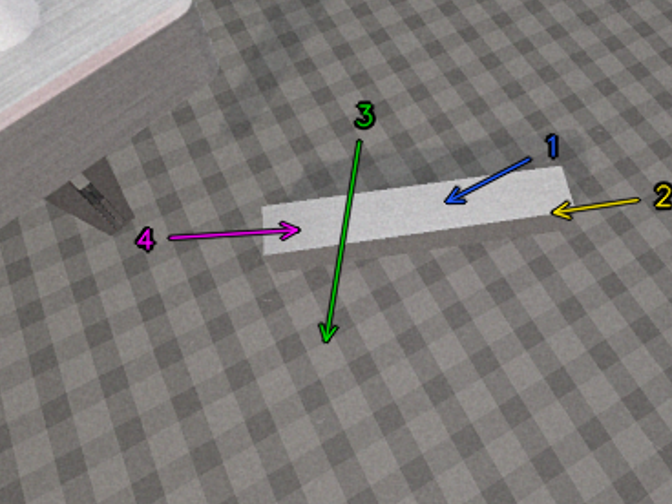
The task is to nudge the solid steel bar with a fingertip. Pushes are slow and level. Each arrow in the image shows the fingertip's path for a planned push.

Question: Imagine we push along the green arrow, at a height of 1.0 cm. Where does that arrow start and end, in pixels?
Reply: From (359, 141) to (326, 340)

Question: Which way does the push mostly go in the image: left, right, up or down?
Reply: down

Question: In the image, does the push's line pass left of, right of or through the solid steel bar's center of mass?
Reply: Left of it

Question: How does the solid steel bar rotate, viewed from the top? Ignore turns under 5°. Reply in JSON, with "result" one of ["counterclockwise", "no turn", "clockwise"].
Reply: {"result": "counterclockwise"}
